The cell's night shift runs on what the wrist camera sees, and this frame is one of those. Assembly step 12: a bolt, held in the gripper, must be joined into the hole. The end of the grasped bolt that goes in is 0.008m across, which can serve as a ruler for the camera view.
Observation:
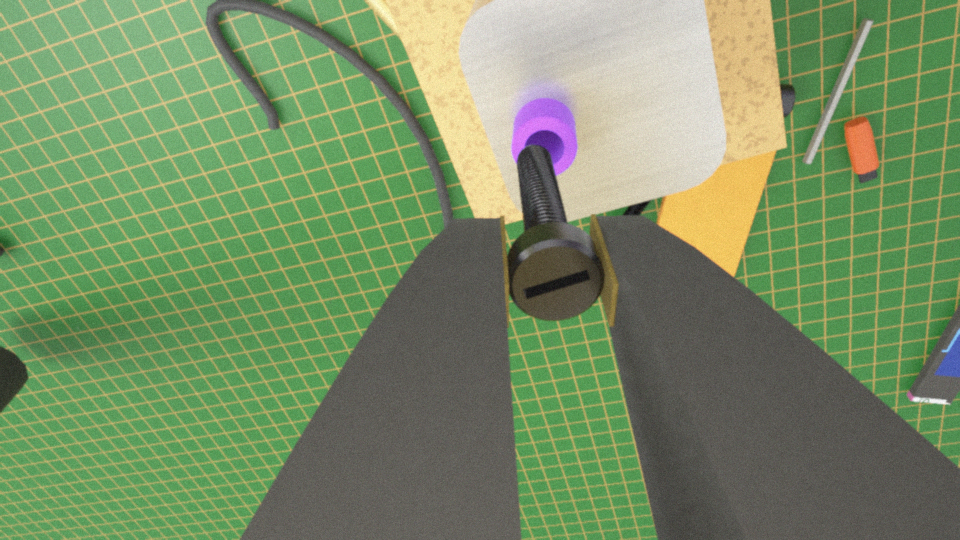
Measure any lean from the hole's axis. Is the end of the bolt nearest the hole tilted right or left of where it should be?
left

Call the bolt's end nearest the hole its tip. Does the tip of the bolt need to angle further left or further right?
Further right

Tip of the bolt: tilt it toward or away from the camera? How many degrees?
Toward, 2°

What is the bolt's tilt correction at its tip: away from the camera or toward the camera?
The tip needs 2° toward the camera.

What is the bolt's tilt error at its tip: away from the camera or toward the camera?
The tip is off by 2° away from the camera.

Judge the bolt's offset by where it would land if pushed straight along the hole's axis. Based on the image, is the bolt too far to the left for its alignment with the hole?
Yes

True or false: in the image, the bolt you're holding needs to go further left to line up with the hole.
False

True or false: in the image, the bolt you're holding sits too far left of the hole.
True
